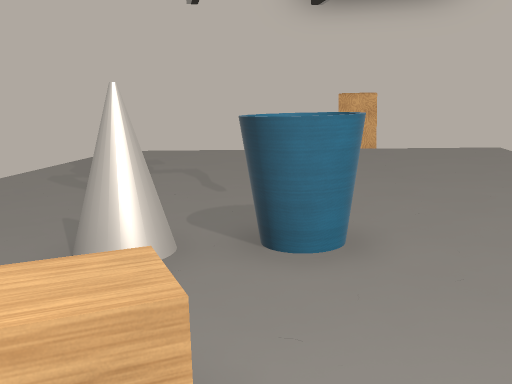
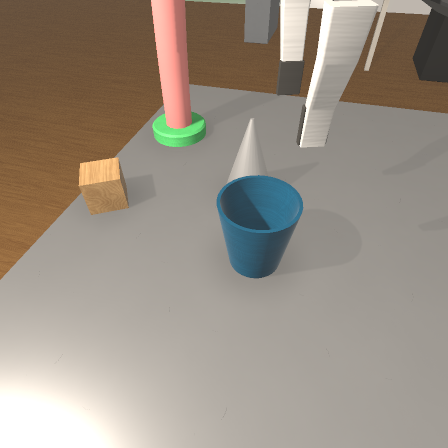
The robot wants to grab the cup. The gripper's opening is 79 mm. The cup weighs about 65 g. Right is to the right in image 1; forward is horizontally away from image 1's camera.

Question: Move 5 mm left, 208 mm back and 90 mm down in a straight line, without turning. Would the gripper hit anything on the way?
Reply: No.
